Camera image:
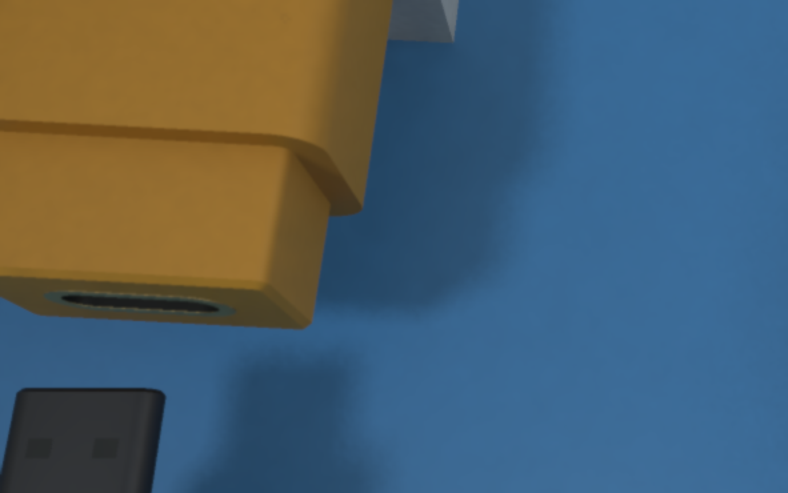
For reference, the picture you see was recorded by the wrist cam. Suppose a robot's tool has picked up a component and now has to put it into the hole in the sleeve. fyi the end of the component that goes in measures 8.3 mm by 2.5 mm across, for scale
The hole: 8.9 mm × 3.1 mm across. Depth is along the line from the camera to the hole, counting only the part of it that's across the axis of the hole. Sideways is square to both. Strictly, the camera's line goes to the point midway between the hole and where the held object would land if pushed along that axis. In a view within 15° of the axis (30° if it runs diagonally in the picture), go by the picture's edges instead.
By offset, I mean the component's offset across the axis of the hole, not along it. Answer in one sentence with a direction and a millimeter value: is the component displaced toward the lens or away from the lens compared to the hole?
It is displaced 2.0 mm away from the lens.

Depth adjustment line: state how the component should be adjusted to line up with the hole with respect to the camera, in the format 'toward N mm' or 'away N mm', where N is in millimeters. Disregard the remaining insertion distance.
toward 2.0 mm

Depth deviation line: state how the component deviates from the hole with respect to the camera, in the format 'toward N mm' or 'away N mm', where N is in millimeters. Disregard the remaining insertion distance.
away 2.0 mm

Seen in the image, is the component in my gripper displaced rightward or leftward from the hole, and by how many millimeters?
Leftward, 1.6 mm

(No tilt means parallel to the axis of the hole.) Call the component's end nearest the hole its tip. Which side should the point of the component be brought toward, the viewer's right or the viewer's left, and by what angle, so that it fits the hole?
The viewer's right, 3°

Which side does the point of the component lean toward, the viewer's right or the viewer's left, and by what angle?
The viewer's left, 3°
